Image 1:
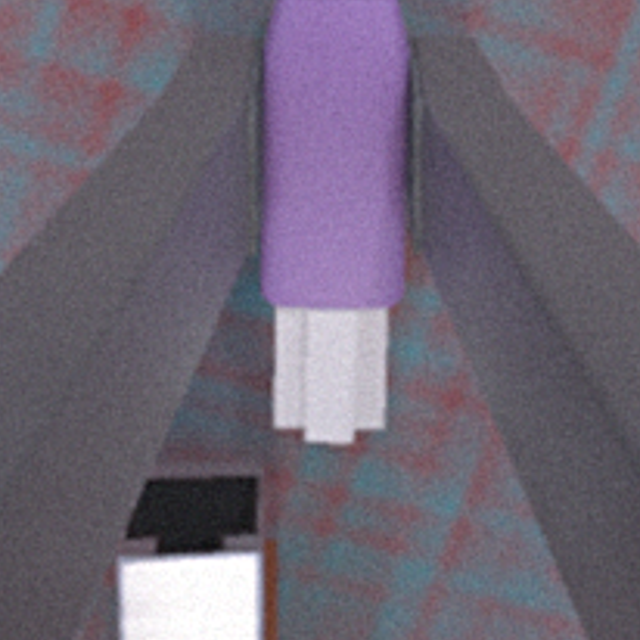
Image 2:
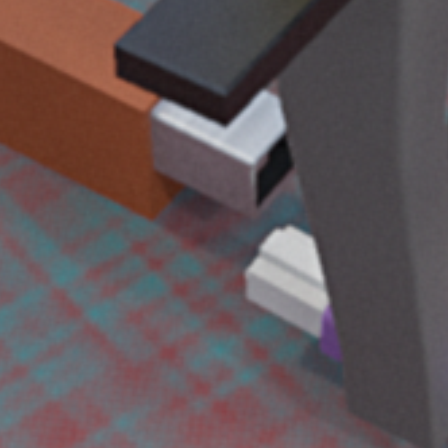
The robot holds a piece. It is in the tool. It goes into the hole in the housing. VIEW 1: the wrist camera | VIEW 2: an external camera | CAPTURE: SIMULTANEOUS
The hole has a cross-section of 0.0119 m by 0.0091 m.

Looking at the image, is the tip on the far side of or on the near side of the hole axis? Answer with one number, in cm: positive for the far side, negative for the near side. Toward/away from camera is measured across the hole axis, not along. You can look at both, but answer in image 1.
+0.46

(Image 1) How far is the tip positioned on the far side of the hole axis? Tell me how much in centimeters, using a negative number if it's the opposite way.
+0.46

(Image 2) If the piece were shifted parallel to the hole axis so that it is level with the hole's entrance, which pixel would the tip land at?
(229, 241)

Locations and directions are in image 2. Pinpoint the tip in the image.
(266, 261)

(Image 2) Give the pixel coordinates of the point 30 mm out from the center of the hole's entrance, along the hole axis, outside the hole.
(437, 243)

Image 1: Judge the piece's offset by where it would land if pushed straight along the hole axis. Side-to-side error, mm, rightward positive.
14.6 mm

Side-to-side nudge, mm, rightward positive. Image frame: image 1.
-14.6 mm

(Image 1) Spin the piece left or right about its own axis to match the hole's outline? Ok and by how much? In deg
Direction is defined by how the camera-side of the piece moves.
Right, 3 degrees

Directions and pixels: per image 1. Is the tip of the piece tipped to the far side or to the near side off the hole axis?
Near side

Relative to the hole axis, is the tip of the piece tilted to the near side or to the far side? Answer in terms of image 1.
Near side

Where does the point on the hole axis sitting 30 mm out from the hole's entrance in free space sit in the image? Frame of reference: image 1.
(190, 243)

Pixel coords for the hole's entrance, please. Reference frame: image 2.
(279, 165)

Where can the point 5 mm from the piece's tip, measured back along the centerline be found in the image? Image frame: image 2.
(292, 275)

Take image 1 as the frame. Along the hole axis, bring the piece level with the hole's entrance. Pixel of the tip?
(329, 469)

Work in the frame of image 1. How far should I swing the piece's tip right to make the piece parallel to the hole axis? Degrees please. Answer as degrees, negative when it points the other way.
+1

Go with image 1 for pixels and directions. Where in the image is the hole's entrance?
(194, 506)

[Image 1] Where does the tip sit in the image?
(329, 409)

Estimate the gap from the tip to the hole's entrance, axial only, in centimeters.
0.73 cm

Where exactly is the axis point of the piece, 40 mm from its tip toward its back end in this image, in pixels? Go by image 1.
(336, 57)
